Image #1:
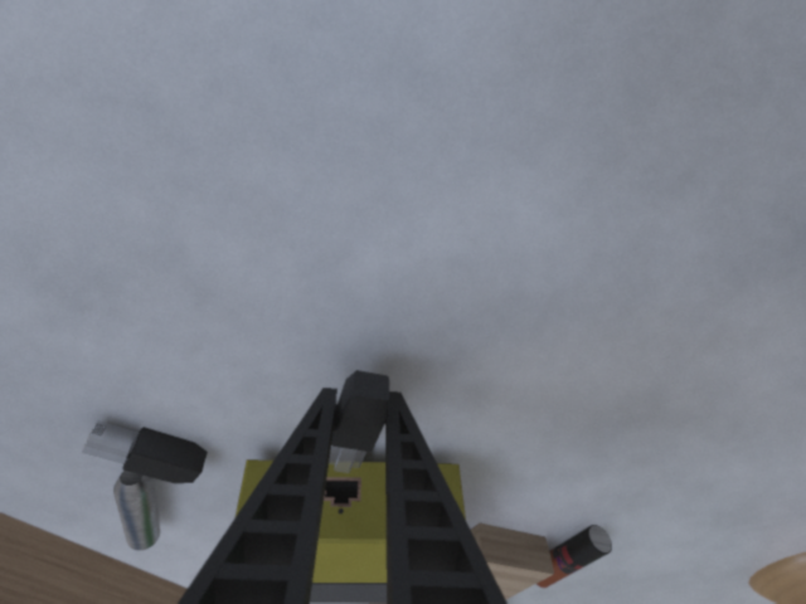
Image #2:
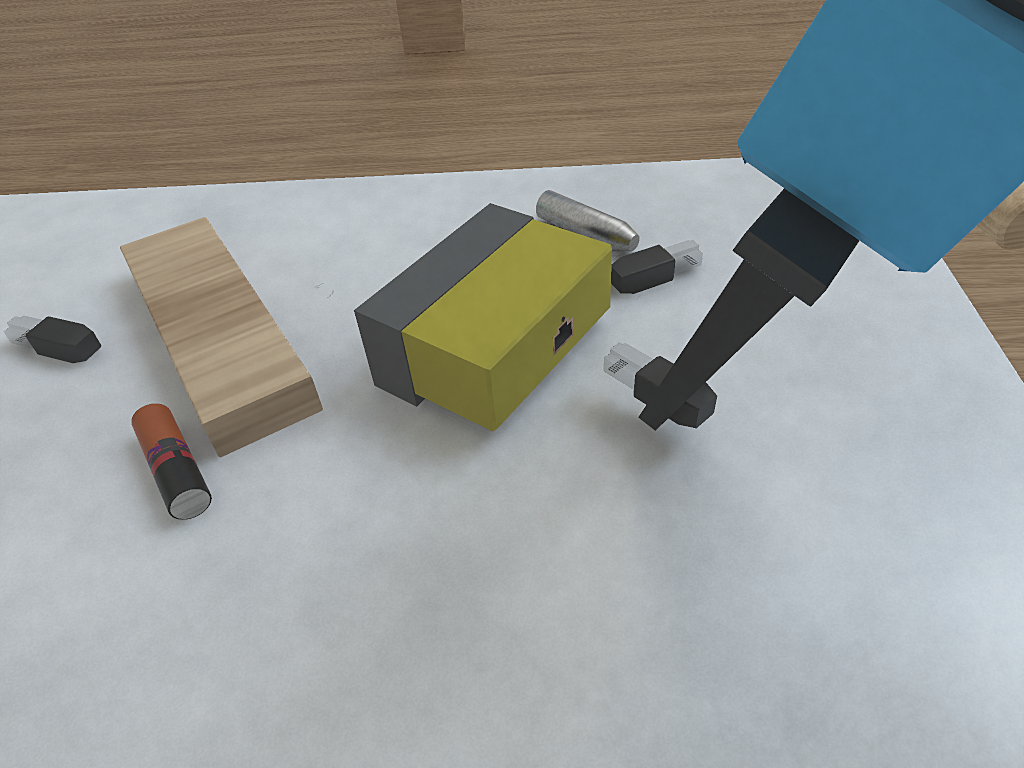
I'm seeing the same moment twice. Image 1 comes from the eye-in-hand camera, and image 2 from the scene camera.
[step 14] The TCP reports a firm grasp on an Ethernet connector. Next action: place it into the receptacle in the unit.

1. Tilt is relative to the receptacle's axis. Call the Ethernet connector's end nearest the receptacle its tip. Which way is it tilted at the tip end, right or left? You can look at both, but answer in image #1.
left
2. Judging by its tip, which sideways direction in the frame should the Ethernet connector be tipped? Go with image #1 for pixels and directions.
Right
